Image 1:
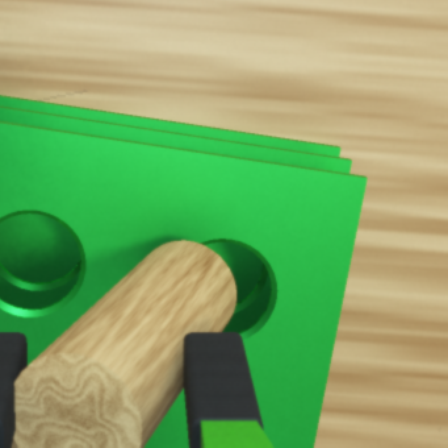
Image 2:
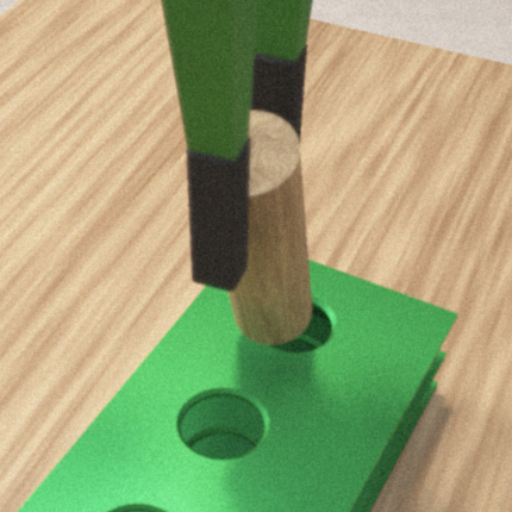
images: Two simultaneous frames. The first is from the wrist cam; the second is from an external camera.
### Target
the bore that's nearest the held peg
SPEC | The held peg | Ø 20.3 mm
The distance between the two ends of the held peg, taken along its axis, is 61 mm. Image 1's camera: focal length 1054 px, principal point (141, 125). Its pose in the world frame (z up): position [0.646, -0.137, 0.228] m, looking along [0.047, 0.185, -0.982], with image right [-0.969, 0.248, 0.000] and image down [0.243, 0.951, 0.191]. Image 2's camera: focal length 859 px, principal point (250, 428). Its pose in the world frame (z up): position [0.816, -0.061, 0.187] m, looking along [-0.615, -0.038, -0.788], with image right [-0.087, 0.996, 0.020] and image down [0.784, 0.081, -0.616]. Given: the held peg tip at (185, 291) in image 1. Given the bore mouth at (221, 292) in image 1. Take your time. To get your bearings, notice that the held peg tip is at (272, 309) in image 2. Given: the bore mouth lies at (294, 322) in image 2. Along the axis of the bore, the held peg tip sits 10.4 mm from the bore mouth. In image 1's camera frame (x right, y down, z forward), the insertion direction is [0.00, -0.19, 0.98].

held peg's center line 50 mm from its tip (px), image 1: (99, 391)
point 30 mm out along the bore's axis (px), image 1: (234, 350)
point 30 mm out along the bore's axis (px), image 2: (302, 234)
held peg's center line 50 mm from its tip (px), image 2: (253, 187)
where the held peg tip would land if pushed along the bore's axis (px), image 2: (271, 338)
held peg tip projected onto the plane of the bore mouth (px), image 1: (183, 273)

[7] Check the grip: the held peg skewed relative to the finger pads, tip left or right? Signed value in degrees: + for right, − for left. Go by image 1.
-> 18

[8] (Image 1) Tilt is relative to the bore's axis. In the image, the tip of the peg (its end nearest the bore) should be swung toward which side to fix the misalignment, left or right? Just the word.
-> left

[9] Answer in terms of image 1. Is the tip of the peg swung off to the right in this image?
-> Yes.

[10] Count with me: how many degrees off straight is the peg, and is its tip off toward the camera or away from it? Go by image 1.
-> 5 degrees, away from the camera.

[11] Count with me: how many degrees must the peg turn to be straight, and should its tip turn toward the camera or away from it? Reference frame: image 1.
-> 5 degrees, toward the camera.

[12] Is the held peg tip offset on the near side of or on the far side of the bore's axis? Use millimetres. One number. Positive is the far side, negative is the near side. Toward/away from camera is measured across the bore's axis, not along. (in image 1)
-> -5

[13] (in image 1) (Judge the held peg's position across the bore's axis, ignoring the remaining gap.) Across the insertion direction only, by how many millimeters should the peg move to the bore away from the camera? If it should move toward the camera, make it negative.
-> +5 mm

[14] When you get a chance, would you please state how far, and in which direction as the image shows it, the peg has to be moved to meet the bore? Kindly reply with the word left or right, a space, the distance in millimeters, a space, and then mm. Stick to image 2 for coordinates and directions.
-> right 6 mm

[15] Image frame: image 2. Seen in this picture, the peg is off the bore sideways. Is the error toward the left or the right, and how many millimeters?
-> Toward the left, 6 mm
